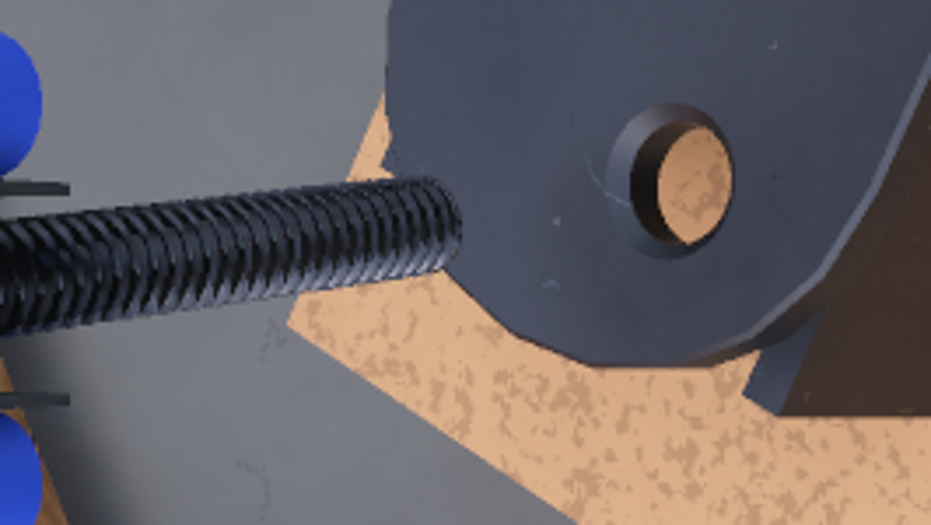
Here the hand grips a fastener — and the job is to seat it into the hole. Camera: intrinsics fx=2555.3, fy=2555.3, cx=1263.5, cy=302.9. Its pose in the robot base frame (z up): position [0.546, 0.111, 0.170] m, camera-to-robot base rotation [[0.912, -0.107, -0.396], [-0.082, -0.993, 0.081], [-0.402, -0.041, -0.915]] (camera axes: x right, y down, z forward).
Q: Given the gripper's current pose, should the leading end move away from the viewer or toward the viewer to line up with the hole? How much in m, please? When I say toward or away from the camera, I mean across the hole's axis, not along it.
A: toward, 0.0103 m
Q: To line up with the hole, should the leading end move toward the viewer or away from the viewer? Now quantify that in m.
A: toward, 0.0103 m
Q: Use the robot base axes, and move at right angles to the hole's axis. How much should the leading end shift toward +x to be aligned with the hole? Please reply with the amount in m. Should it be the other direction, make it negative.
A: 0.0110
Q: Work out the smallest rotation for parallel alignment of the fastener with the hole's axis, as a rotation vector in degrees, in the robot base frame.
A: [-9, 5, 0]
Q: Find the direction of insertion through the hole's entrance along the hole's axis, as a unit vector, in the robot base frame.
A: [0.00, 0.00, -1.00]
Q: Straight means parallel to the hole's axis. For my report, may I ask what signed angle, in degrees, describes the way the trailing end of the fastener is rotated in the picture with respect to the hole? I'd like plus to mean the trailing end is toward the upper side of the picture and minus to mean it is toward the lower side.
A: -10°
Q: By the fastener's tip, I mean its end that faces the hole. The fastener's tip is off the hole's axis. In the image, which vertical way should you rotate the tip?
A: Down
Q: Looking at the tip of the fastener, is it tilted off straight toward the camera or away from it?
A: Toward
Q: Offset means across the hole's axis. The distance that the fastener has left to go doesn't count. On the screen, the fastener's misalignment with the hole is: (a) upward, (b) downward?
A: (b) downward
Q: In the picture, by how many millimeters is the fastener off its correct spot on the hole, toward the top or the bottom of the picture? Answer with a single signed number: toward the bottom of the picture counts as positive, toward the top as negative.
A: +4.2 mm
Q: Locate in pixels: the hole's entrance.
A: (669, 181)
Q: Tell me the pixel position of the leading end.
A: (427, 224)
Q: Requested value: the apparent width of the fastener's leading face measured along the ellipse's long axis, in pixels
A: 99 px
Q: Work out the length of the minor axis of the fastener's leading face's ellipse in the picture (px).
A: 71 px
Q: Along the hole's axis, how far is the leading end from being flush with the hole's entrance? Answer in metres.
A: 0.0086 m
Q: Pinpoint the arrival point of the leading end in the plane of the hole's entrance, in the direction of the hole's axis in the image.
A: (525, 233)
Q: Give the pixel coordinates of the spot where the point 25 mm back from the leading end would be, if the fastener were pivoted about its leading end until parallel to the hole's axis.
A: (74, 189)
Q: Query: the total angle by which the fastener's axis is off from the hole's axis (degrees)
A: 10°
